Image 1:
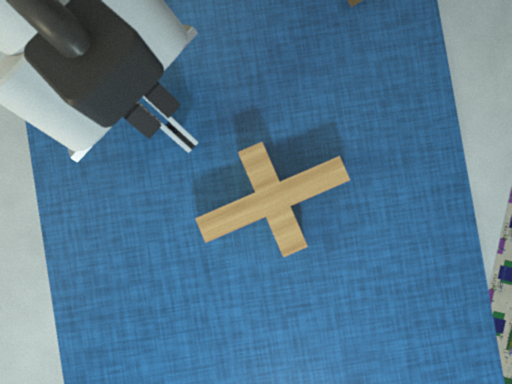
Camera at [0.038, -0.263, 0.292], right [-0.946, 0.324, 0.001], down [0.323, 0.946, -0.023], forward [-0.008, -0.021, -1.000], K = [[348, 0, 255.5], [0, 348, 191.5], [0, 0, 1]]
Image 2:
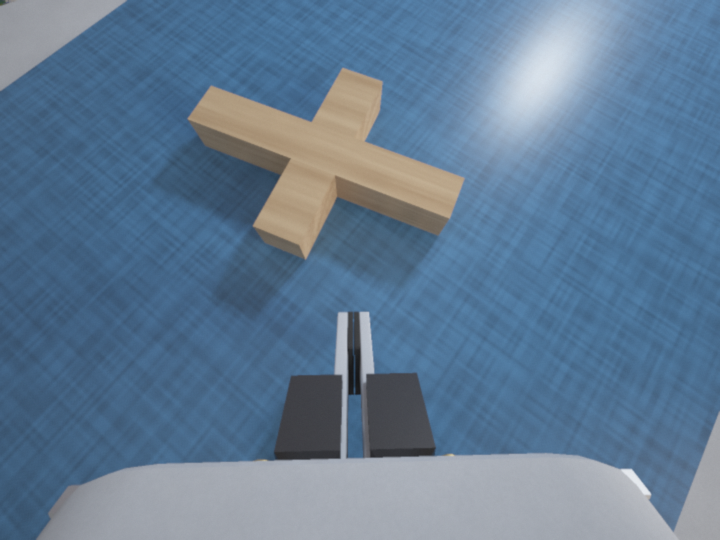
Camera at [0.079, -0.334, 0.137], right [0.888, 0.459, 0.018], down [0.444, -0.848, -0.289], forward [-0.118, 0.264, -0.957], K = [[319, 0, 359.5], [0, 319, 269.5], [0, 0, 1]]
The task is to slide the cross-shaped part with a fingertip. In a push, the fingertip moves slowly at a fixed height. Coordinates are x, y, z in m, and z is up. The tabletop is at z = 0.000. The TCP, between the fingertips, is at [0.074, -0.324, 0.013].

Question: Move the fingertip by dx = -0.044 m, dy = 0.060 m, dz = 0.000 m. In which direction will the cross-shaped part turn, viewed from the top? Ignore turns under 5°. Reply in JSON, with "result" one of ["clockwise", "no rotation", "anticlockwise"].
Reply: {"result": "no rotation"}
